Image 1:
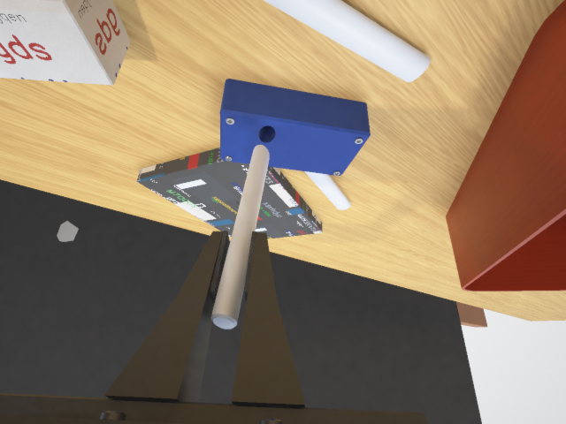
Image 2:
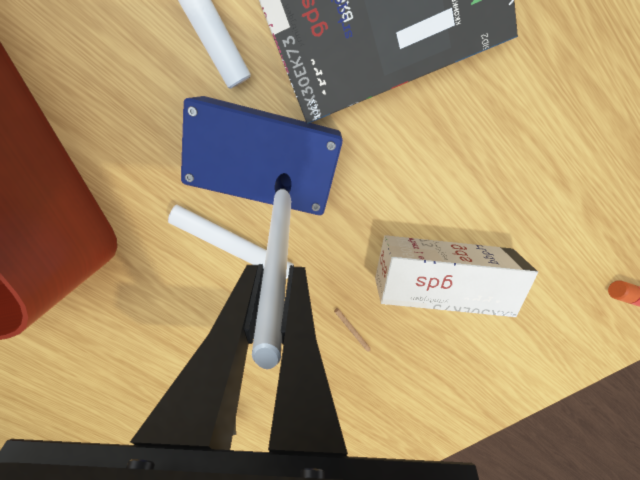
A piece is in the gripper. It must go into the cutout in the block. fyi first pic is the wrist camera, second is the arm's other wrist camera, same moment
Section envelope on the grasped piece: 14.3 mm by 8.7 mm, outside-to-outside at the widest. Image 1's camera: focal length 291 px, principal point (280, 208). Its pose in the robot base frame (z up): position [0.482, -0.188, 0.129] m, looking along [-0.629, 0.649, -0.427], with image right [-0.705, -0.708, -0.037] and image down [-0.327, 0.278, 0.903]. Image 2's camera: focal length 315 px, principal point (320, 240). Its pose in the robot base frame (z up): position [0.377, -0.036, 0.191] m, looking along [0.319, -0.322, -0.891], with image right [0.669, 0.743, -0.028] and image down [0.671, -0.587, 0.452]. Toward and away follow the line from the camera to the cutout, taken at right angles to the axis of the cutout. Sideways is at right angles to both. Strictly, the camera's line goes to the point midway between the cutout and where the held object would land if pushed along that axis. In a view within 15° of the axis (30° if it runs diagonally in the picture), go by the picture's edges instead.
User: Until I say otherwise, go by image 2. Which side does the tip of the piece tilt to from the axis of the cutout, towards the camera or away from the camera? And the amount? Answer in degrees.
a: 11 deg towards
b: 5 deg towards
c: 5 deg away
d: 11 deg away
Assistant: a

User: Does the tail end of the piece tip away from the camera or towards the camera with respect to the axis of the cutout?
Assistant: Away

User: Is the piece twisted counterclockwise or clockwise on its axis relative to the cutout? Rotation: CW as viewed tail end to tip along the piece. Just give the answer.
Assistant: Counterclockwise

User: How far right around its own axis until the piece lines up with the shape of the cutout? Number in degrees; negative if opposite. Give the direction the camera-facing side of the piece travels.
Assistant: +11

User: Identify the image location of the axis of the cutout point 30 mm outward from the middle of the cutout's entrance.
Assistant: (274, 205)

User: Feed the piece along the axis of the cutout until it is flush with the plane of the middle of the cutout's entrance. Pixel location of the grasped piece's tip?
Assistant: (286, 191)

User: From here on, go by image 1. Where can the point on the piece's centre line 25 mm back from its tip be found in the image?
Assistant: (253, 189)

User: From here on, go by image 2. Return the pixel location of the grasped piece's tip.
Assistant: (282, 200)

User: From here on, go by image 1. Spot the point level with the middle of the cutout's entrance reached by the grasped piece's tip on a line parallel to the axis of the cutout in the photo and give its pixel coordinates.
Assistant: (263, 131)

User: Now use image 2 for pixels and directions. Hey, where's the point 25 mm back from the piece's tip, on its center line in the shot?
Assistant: (279, 231)

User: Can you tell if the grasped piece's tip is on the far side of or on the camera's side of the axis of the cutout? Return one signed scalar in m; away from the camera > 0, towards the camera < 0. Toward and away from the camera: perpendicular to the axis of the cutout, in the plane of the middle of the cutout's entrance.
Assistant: +0.0019

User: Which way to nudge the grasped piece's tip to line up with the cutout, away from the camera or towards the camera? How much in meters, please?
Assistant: 0.0019 m towards

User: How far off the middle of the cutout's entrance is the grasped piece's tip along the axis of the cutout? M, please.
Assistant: 0.0155 m

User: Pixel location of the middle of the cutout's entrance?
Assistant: (283, 186)

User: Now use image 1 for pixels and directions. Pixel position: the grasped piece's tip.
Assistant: (261, 154)

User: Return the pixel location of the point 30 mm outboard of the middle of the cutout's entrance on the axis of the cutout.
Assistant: (263, 181)

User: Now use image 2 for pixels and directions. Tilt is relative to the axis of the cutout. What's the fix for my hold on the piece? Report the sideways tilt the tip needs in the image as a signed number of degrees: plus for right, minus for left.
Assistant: 9°

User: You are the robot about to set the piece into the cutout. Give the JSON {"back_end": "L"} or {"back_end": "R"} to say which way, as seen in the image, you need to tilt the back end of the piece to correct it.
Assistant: {"back_end": "L"}

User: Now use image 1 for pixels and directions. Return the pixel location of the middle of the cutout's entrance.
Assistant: (267, 134)
